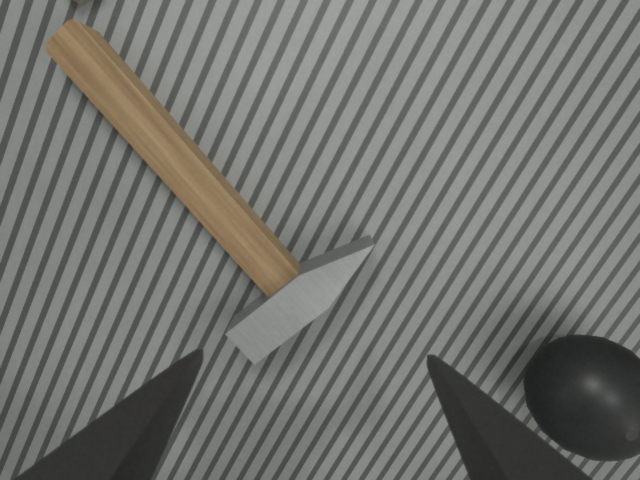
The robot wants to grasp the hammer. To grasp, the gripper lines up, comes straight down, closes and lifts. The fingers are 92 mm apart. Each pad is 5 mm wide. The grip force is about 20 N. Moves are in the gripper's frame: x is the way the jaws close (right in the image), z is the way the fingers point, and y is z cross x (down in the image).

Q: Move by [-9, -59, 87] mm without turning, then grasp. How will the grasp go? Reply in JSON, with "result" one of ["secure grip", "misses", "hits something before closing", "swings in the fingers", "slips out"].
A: {"result": "hits something before closing"}

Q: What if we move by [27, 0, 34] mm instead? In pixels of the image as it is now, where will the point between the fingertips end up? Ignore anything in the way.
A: [371, 323]

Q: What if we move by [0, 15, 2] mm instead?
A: [314, 385]
